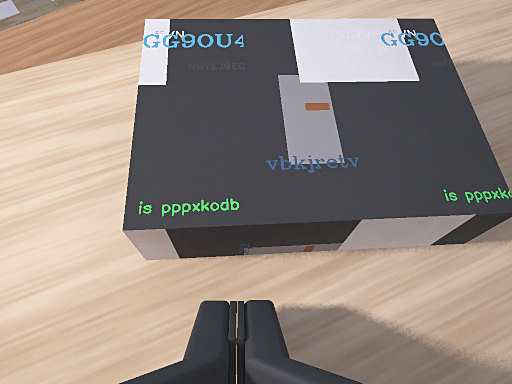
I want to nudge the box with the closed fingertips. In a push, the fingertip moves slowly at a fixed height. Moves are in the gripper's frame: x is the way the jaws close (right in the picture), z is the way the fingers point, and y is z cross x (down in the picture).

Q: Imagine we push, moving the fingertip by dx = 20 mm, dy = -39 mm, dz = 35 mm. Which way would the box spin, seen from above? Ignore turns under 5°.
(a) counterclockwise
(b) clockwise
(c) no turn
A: c

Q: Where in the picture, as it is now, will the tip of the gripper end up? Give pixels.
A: (288, 183)
